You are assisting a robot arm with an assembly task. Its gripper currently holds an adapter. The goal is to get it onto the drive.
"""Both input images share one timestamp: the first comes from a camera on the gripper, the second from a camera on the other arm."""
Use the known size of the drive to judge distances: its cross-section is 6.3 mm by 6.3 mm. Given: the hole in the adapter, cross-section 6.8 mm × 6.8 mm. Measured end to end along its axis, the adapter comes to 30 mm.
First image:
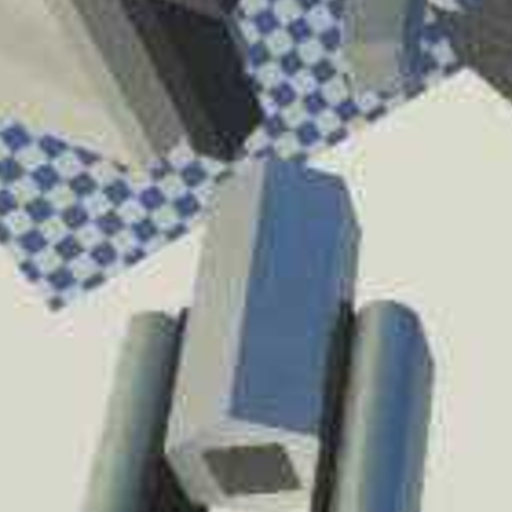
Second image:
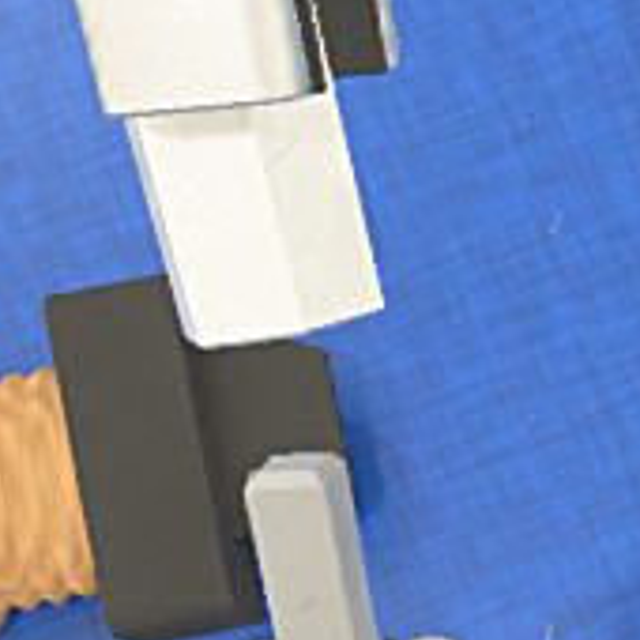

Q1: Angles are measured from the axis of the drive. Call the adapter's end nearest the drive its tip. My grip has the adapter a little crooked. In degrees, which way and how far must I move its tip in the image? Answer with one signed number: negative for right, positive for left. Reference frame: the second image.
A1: 4°

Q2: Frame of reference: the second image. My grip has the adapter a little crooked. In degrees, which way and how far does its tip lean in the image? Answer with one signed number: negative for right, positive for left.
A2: -4°

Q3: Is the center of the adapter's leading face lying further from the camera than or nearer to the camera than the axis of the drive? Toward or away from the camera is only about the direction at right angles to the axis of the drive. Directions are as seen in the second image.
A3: nearer

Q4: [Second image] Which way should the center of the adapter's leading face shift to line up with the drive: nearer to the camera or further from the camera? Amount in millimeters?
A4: further, 9.4 mm

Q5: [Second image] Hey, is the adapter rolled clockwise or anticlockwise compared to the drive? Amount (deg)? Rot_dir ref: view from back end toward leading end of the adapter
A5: clockwise, 1 degree
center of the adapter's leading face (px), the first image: (288, 207)
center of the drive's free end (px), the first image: (377, 75)
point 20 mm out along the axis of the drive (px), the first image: (354, 240)
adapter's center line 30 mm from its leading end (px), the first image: (253, 468)
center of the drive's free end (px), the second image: (292, 462)
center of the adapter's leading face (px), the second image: (285, 326)
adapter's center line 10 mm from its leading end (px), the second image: (245, 172)
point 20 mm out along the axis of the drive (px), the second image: (238, 189)
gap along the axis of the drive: 12.0 mm
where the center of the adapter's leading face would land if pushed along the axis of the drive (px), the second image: (317, 495)
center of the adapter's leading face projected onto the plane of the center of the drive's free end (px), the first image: (304, 113)

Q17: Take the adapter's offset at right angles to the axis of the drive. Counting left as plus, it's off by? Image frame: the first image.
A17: 6.2 mm
